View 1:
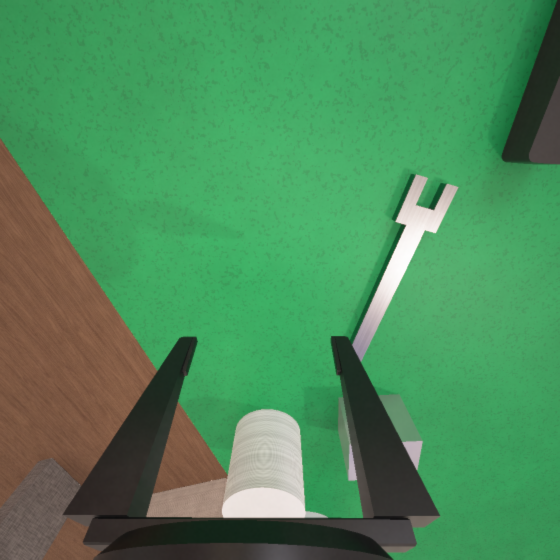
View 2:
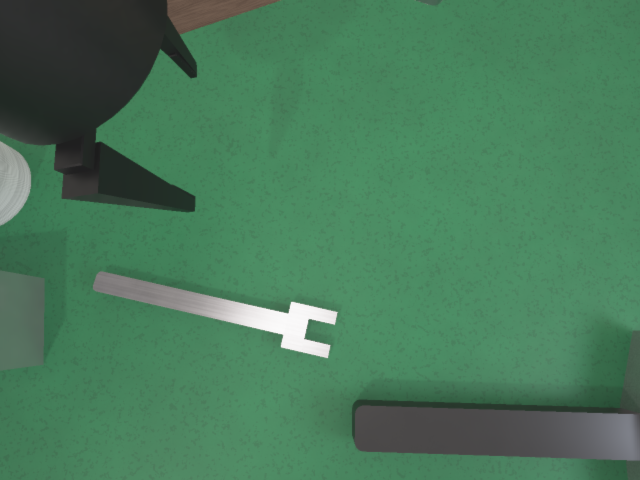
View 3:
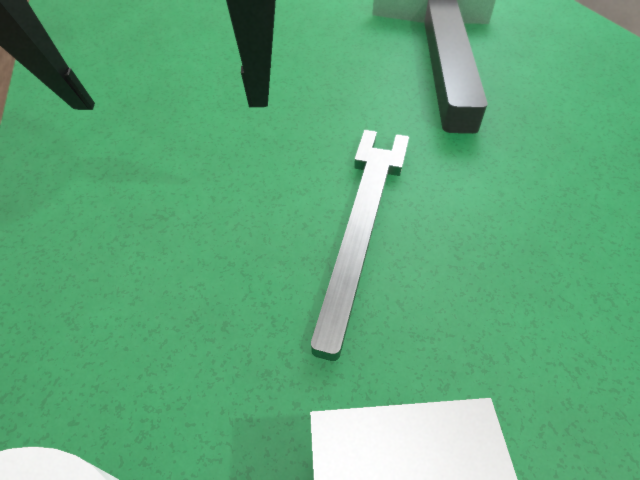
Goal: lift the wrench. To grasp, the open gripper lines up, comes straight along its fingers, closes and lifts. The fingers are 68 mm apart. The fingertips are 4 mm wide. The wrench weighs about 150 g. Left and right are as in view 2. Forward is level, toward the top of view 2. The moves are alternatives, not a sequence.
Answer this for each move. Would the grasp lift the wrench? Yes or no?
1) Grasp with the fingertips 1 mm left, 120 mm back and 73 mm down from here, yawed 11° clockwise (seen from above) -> No
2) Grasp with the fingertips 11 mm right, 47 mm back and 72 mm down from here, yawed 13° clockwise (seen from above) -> No
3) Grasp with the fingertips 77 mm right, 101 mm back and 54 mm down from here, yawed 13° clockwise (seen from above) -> No
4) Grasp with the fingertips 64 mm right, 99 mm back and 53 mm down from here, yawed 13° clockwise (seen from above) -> No
